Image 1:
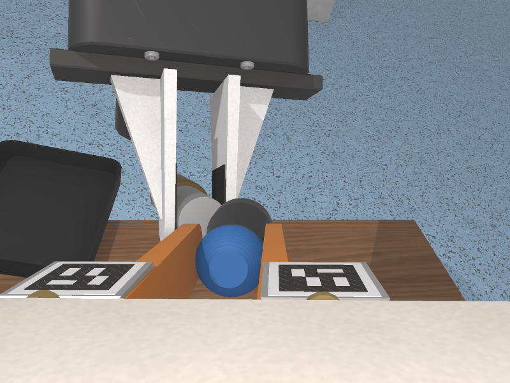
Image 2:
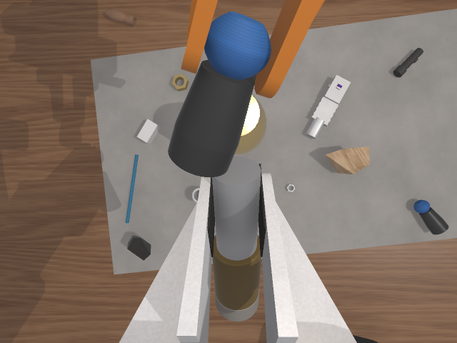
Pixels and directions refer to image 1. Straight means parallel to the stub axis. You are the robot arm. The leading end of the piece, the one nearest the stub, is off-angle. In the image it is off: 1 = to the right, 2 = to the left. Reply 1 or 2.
1
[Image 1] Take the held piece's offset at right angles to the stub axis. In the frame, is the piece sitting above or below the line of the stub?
Below
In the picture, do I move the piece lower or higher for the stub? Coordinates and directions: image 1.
Move it higher in the picture.
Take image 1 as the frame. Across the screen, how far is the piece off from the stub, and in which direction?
12.5 mm to the right
